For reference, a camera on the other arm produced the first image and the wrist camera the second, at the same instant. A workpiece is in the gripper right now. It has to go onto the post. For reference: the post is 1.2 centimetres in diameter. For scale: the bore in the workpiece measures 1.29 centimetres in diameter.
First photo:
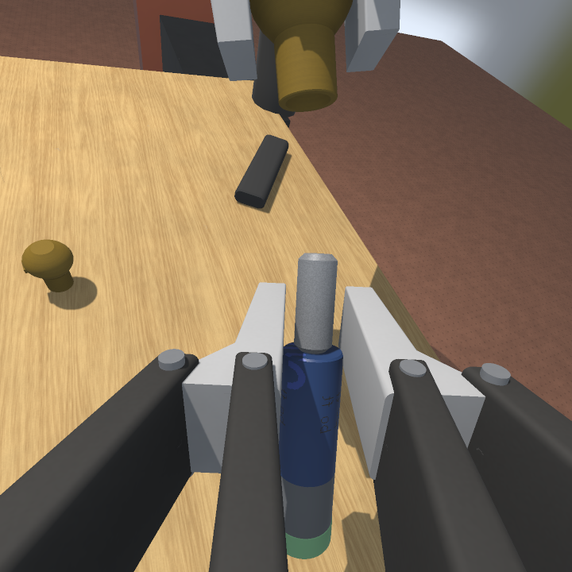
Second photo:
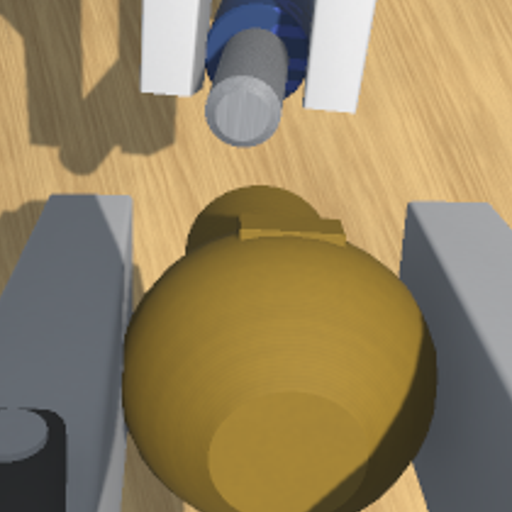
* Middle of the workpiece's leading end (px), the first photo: [308, 102]
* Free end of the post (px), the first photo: [318, 253]
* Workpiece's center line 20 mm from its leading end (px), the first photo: [302, 22]
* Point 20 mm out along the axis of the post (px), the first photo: [322, 185]
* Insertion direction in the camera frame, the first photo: [-0.05, 0.99, 0.14]
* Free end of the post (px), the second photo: [241, 116]
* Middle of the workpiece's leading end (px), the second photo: [257, 251]
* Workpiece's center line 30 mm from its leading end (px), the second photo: [278, 397]
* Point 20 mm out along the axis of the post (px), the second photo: [229, 168]
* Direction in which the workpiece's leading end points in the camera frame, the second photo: [0.01, -0.39, 0.92]
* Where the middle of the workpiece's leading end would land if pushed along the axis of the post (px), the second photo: [277, 119]
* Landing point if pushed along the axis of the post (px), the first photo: [300, 252]
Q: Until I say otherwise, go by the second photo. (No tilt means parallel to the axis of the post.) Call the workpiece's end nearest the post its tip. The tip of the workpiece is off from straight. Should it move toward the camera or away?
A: toward
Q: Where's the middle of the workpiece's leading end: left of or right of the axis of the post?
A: Right
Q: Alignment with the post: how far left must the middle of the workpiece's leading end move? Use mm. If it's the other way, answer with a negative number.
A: 5.5
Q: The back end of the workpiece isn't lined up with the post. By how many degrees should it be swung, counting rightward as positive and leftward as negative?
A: -7°
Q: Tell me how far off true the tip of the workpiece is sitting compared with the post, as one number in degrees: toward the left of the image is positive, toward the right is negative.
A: 7°
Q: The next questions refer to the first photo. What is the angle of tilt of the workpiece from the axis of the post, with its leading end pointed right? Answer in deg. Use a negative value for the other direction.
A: 7
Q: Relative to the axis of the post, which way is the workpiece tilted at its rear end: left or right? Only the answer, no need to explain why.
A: Left
